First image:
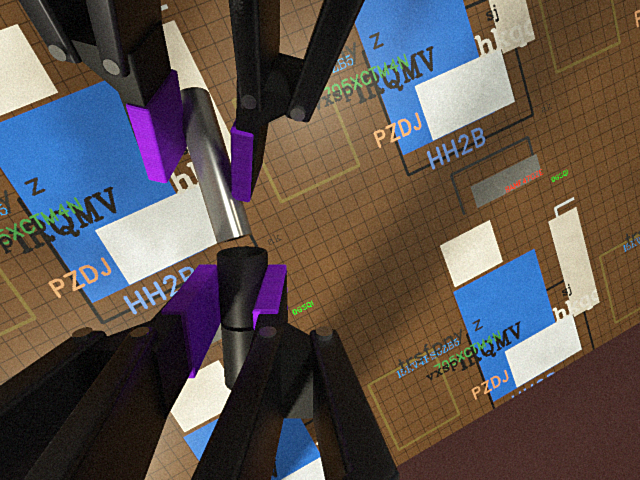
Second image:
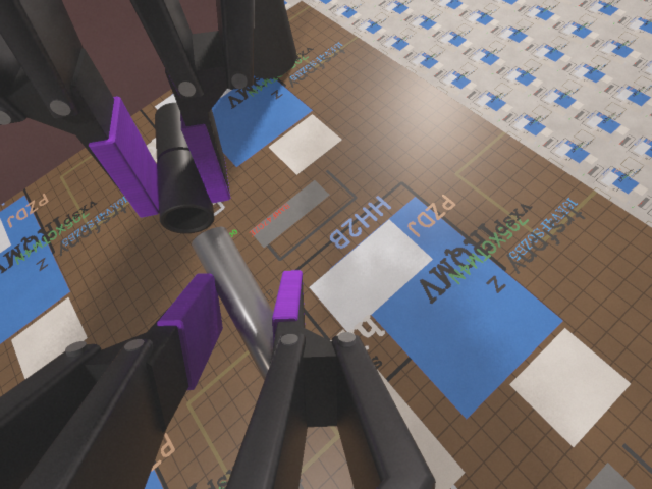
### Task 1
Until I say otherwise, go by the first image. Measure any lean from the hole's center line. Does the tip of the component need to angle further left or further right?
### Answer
Further left

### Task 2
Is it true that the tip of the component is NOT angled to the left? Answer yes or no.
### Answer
yes

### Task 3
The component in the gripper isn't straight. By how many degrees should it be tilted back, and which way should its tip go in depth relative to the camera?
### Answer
16.4°, tip away from the camera

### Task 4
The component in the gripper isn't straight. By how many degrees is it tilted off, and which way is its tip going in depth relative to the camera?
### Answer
16.4°, tip toward the camera

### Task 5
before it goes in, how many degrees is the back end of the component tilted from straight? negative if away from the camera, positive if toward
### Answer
-16.4°

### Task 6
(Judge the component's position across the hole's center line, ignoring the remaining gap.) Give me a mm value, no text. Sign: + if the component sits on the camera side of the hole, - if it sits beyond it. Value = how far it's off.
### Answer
-11

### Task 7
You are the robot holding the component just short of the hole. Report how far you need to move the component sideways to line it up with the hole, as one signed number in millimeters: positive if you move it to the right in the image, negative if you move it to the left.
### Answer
+3 mm
